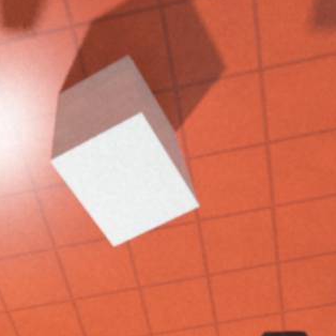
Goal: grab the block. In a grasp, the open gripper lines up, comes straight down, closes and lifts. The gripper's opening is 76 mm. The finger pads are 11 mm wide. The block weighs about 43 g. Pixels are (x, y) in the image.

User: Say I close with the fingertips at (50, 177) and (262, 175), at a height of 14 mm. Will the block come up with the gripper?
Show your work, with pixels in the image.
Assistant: Way in: clear.
The fingers overlap it by 32 mm from their tips.
They meet a corner or a slope.
That's too steep for friction to hold.
Answer: No
